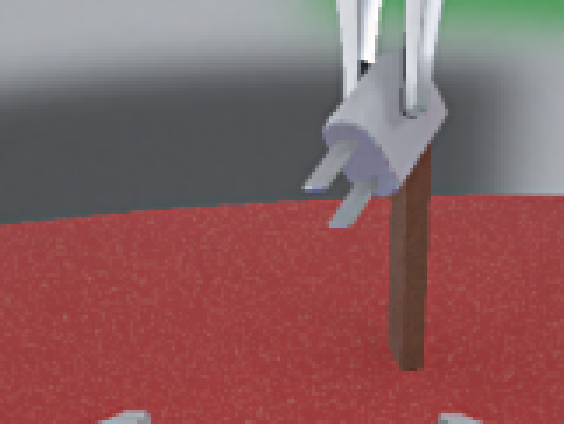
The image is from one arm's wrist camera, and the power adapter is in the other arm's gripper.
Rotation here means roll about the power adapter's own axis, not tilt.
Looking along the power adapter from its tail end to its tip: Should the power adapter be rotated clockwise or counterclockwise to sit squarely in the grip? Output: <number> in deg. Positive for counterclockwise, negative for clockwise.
-19
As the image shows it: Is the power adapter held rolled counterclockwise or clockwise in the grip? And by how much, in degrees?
19° clockwise
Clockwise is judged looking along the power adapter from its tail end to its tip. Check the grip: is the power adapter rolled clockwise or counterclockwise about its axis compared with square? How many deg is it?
19° counterclockwise
